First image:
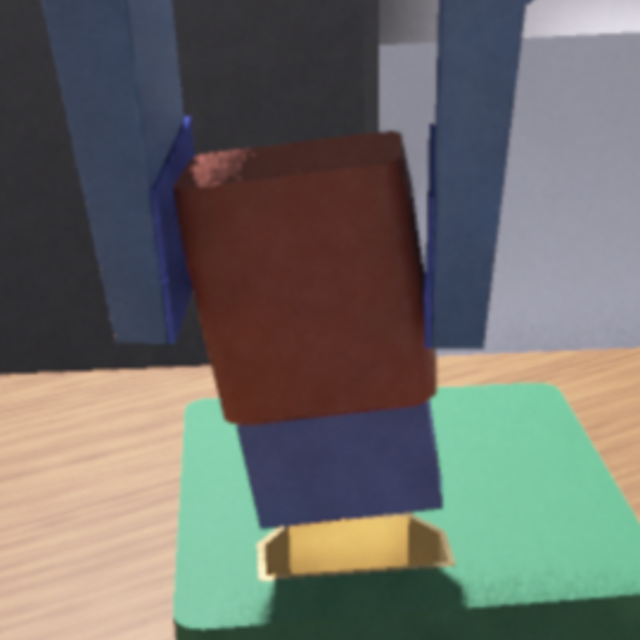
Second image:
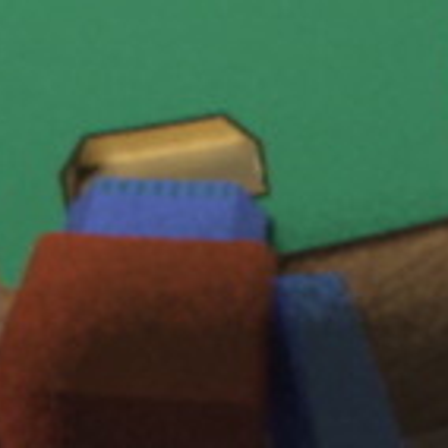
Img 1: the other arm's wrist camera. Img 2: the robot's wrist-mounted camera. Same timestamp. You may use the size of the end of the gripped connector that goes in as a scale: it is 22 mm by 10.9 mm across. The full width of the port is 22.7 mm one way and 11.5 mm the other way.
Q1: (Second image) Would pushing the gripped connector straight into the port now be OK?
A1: Not yet. Swing the gripped connector's back end 8.8 degrees right, pivoting on its tip. Roll it 9.0 degrees counterclockwise, as seen from its back end. Move the gripped connector 2 mm closer to the camera. Then slide it straight in.
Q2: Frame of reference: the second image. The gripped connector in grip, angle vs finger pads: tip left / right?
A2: right
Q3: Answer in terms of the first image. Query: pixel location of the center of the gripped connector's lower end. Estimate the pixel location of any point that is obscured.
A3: [353, 496]
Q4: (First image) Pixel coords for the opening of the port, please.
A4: [353, 544]
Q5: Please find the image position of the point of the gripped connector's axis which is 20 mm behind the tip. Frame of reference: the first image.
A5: [326, 349]
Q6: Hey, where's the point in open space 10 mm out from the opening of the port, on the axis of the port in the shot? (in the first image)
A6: [353, 475]
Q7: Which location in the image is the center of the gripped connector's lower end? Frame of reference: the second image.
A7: [167, 218]
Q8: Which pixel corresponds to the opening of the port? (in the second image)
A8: [162, 169]
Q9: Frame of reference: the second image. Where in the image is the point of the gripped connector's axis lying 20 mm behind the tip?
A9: [148, 314]
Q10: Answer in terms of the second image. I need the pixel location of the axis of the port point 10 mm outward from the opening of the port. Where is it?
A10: [167, 209]
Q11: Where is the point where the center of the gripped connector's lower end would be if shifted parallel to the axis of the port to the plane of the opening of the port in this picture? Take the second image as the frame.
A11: [163, 184]
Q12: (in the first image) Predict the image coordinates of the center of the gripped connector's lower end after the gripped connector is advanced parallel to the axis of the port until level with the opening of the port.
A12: [354, 553]
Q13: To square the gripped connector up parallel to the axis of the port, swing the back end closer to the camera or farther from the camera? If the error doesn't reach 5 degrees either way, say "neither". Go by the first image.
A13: neither
